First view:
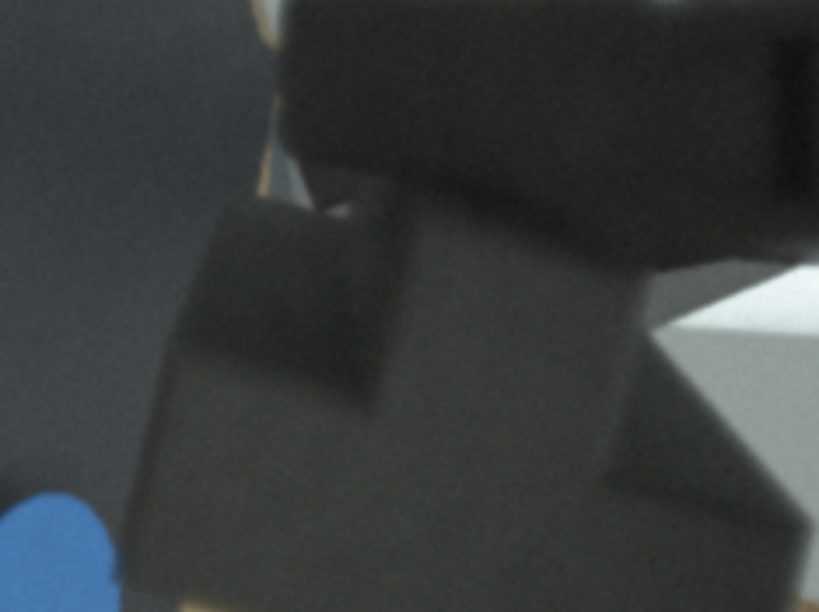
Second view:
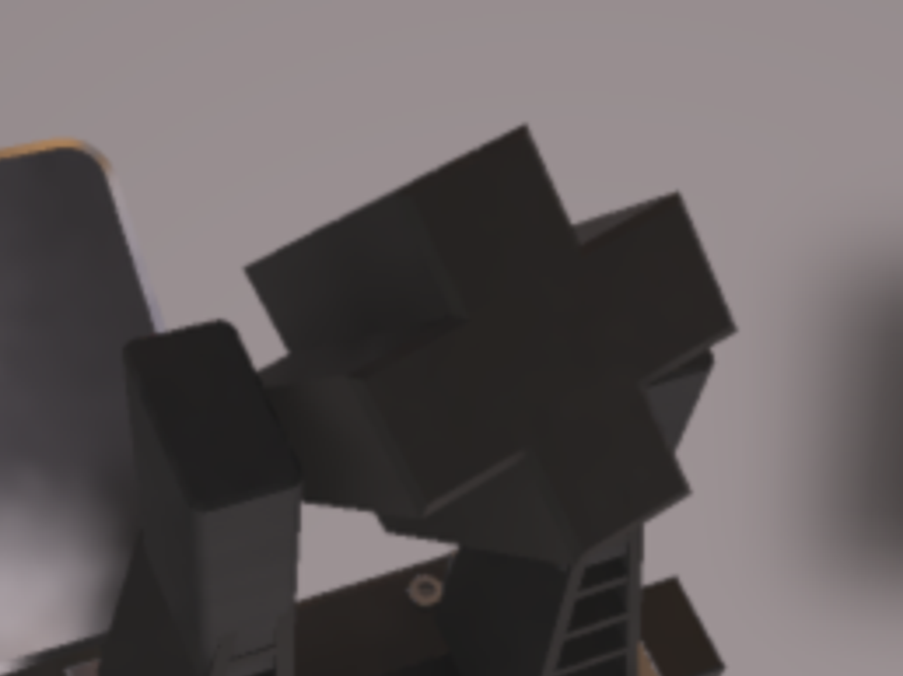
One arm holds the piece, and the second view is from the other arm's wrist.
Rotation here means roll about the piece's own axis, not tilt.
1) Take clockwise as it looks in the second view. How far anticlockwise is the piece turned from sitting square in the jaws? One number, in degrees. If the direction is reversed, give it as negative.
13
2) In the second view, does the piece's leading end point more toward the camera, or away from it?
Toward
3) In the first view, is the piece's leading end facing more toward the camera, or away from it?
Away
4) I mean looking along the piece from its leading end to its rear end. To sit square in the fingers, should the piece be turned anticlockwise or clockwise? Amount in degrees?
Clockwise, 13 degrees
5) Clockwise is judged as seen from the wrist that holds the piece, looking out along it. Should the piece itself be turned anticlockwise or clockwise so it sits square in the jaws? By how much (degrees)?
Anticlockwise, 13 degrees
